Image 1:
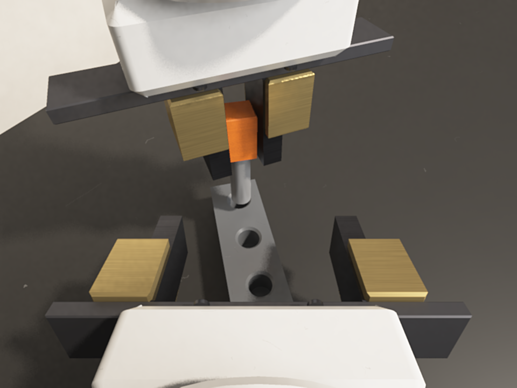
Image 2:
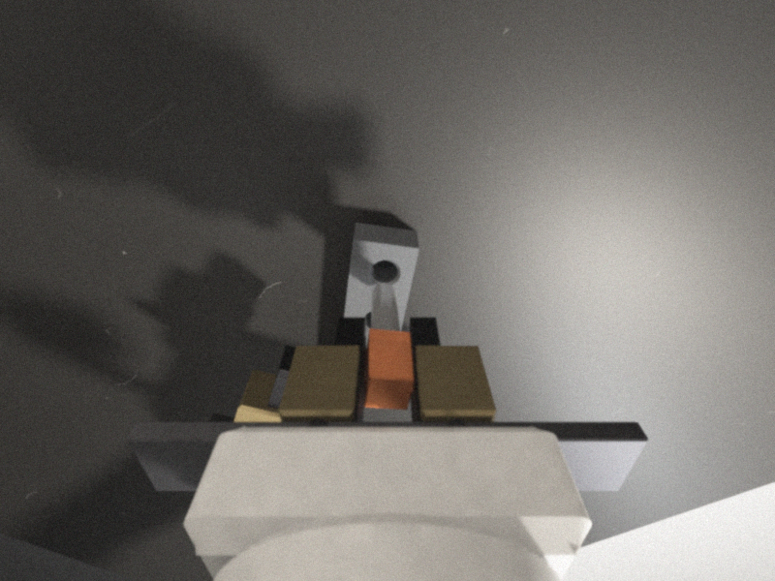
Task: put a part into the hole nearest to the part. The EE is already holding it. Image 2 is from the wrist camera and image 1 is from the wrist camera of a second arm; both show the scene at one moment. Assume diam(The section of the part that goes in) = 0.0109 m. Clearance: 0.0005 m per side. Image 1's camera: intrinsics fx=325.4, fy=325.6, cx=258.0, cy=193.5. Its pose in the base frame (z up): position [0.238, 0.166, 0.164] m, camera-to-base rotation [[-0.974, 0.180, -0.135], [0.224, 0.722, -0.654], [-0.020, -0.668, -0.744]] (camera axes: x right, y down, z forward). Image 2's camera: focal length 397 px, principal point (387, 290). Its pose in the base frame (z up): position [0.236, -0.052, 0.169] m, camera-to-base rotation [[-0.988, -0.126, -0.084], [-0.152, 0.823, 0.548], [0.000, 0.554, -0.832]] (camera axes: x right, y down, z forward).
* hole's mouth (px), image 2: (384, 273)
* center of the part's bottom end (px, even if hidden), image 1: (241, 198)
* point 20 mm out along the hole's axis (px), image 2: (384, 298)
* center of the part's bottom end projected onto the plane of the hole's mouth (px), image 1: (241, 206)
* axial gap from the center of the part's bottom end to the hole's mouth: 7.1 mm
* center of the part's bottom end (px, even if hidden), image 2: (384, 292)
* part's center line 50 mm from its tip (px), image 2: (388, 376)
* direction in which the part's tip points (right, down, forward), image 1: [-0.01, 0.68, 0.74]
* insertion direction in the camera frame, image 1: [0.02, 0.67, 0.74]
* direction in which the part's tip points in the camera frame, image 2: [-0.03, -0.55, 0.83]
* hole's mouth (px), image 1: (238, 199)
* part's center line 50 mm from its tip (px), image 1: (238, 125)
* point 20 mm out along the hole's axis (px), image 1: (236, 175)
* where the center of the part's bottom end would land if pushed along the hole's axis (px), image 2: (384, 283)
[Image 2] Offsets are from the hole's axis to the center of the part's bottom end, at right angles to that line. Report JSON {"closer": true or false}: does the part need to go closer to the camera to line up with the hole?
{"closer": true}
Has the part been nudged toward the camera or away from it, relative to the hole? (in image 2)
Away from it
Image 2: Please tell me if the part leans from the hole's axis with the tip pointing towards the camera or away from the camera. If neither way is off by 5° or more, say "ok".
ok
